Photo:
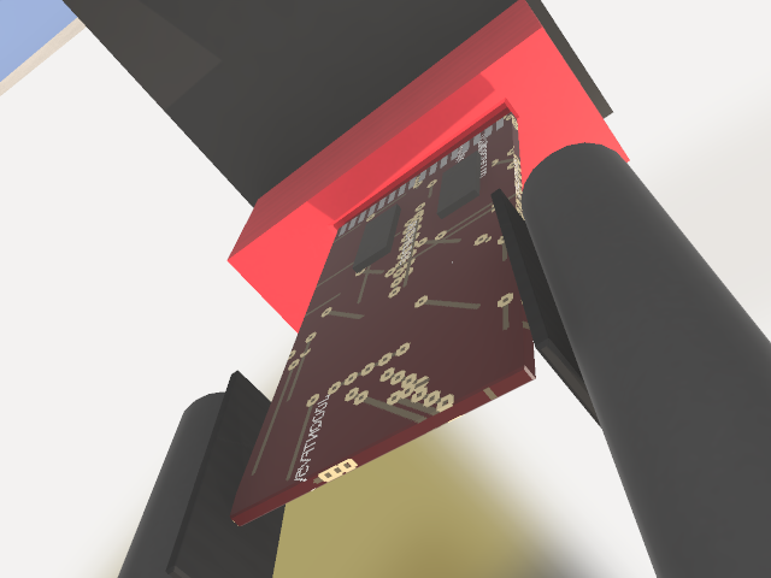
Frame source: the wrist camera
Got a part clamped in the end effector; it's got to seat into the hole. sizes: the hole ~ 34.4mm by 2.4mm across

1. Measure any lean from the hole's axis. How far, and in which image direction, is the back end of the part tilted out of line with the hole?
4° to the left
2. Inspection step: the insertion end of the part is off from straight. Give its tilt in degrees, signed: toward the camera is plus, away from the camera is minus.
2°
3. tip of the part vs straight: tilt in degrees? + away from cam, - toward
-2°
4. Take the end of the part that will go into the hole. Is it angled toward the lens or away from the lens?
Toward the lens
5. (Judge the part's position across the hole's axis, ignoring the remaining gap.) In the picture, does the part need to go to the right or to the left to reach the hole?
It needs to go to the left.
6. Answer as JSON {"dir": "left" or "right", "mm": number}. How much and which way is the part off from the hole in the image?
{"dir": "right", "mm": 1}
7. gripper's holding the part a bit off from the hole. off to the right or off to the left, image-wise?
to the right
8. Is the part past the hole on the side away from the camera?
No
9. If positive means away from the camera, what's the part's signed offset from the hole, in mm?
-1 mm
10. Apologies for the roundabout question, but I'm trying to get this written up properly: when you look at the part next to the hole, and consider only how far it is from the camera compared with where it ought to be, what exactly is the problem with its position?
It's too close to the camera
